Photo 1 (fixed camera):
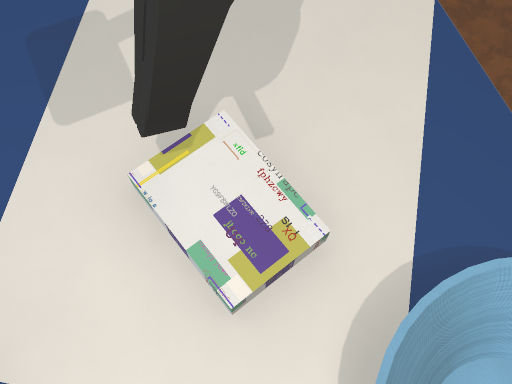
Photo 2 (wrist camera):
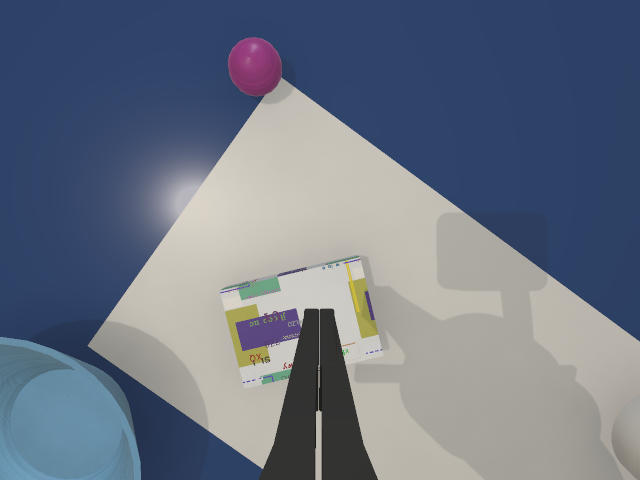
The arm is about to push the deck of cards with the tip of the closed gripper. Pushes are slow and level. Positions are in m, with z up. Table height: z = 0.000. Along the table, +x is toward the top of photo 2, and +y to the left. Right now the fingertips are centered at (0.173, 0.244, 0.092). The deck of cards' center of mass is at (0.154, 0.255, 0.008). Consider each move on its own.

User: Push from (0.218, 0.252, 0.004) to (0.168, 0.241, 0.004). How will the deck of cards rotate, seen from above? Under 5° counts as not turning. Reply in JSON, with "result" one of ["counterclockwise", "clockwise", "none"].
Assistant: {"result": "clockwise"}

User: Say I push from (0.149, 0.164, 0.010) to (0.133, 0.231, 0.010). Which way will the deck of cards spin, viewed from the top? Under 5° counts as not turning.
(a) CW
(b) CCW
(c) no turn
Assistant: a
